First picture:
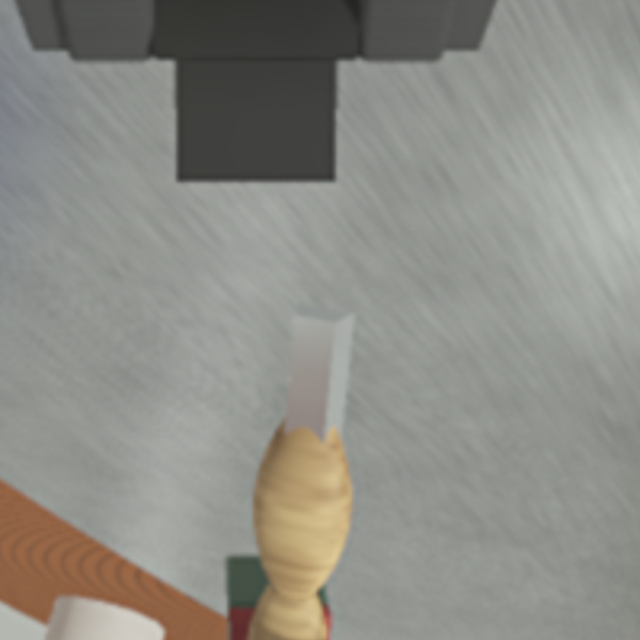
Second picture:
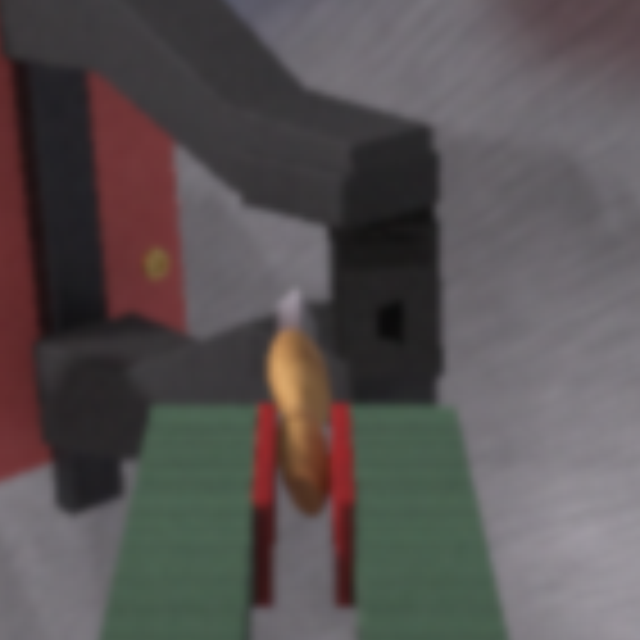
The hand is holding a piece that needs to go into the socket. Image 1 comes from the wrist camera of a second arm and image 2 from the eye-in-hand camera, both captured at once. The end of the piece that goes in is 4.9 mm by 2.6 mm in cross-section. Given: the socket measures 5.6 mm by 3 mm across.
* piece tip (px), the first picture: x=319, y=313
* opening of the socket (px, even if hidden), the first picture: x=255, y=168
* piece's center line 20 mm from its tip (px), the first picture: x=299, y=526
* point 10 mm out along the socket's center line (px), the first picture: x=255, y=279
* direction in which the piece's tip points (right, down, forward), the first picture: [0.06, -0.98, -0.18]
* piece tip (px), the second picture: x=296, y=311
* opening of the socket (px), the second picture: x=390, y=322
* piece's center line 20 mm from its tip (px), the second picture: x=300, y=389
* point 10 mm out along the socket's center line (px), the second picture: x=394, y=352
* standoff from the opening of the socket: 9 mm
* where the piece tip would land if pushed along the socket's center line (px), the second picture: x=296, y=284
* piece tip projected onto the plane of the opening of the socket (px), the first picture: x=321, y=199

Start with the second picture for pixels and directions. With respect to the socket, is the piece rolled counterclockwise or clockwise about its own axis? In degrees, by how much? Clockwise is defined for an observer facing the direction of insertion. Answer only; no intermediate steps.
21 degrees counterclockwise

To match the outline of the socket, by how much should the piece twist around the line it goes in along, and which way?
Clockwise, 21°.

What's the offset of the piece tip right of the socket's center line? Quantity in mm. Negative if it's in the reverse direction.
-10

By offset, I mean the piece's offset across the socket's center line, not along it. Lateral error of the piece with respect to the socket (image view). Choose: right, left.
Left

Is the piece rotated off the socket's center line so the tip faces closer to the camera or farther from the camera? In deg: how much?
4 degrees closer

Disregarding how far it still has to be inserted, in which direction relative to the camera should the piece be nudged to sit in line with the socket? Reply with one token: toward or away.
away
